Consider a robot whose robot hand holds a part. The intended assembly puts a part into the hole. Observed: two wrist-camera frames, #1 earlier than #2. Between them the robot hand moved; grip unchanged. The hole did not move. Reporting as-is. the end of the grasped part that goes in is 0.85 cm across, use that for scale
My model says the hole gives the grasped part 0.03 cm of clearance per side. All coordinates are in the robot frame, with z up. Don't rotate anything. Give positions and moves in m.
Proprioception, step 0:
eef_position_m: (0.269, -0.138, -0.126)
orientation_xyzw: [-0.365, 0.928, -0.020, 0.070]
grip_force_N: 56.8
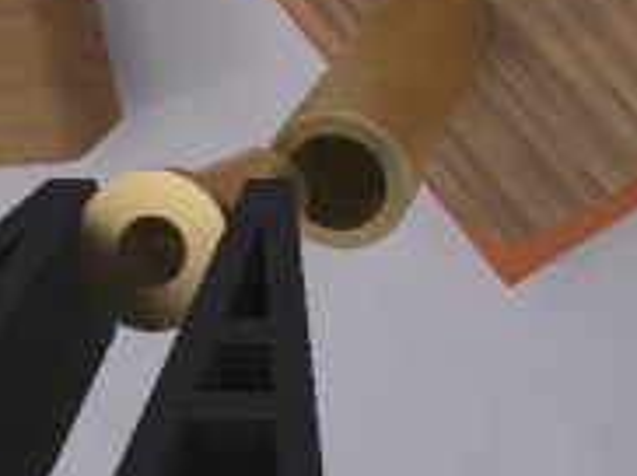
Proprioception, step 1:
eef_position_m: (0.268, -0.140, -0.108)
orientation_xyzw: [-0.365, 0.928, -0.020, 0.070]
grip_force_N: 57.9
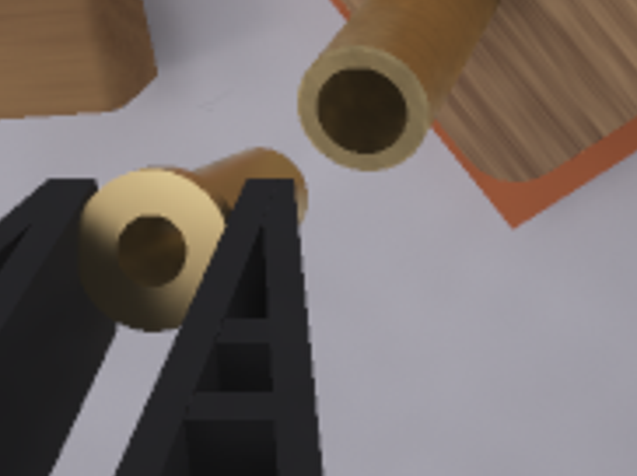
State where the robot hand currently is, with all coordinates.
(0.268, -0.140, -0.108)
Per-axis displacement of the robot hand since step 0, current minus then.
(-0.001, -0.002, 0.018)
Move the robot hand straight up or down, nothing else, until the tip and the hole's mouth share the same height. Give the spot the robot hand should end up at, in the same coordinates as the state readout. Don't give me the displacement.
(0.268, -0.140, -0.128)
